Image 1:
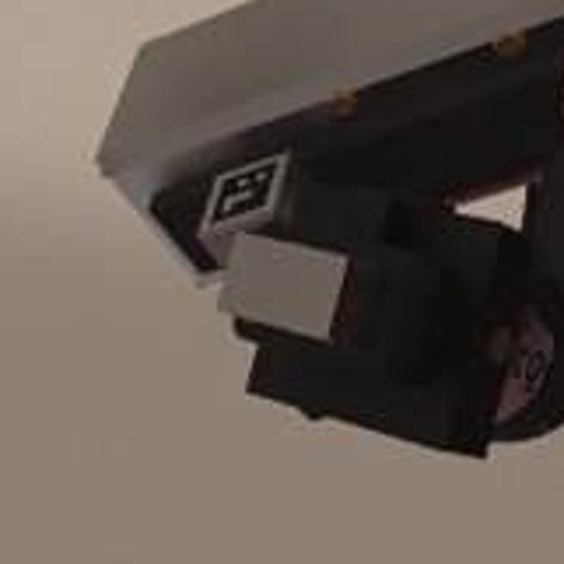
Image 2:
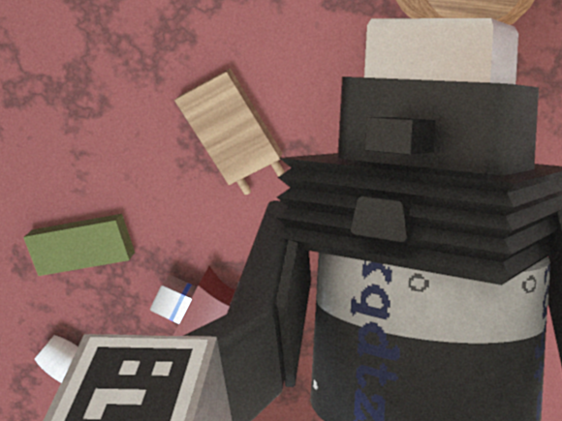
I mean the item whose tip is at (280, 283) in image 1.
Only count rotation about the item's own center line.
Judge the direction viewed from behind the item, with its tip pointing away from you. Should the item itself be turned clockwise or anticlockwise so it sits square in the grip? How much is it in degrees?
Clockwise, 26°
